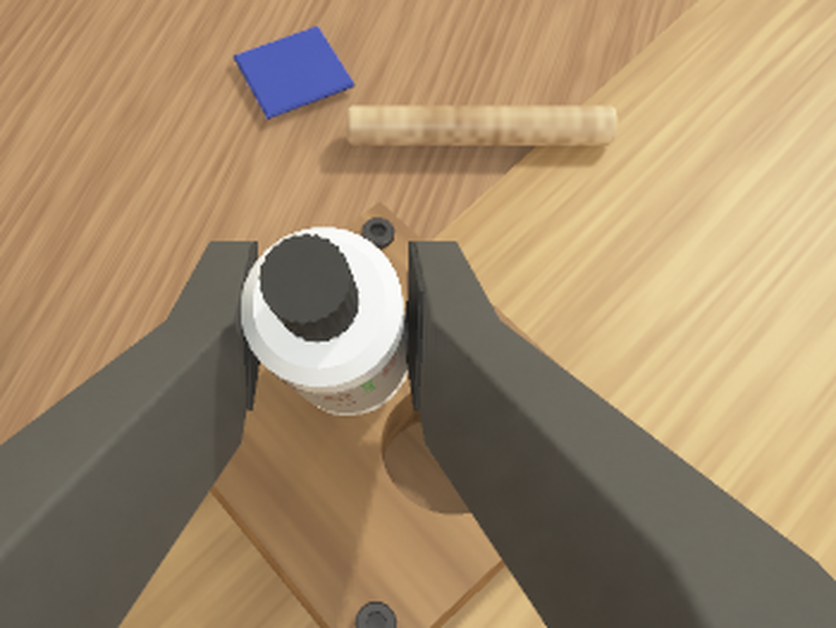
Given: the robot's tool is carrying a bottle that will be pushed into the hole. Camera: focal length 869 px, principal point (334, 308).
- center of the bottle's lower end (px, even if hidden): (349, 355)
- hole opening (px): (449, 446)
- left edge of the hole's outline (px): (381, 439)
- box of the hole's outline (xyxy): [381, 383, 519, 514]
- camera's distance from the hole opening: 14.5 cm
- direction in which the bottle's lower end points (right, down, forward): [0.11, 0.22, 0.97]
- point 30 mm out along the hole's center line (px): (468, 371)
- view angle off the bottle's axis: 11 deg
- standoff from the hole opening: 3 mm
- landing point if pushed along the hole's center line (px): (350, 363)
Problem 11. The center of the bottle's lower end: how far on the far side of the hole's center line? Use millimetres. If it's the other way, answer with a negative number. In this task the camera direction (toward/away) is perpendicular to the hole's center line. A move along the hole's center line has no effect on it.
13
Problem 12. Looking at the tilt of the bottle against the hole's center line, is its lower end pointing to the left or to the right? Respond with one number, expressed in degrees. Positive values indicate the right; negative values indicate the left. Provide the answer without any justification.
3
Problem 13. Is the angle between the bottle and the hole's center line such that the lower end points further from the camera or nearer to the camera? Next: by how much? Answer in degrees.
16 deg further
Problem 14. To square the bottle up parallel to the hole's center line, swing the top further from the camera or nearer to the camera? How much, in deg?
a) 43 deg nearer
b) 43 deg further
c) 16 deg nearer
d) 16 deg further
d
